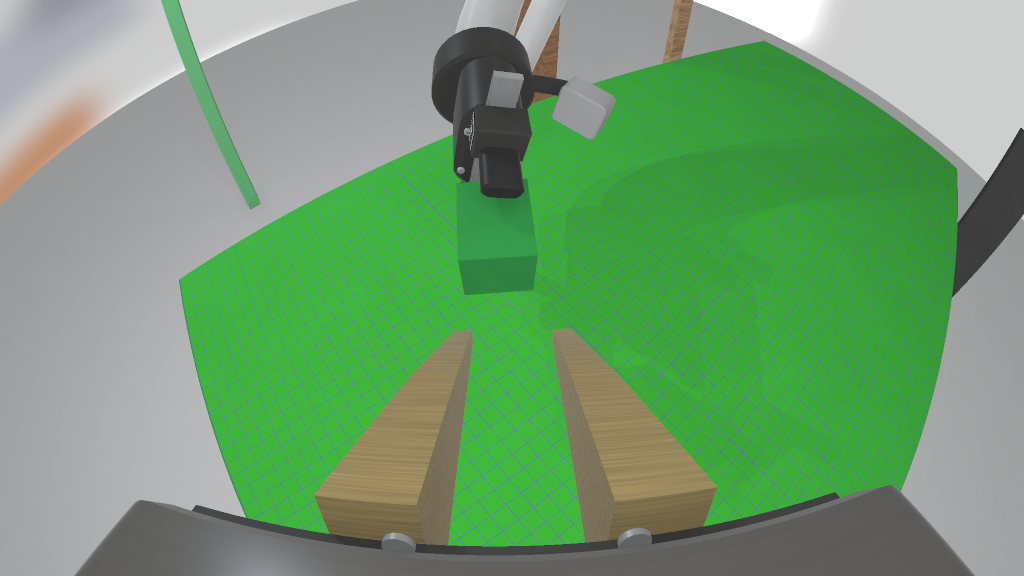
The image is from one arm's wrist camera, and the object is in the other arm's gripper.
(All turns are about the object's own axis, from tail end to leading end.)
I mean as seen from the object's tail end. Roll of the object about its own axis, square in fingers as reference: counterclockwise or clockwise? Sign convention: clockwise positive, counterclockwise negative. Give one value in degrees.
11

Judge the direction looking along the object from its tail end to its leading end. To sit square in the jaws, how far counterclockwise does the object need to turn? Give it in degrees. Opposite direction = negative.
11
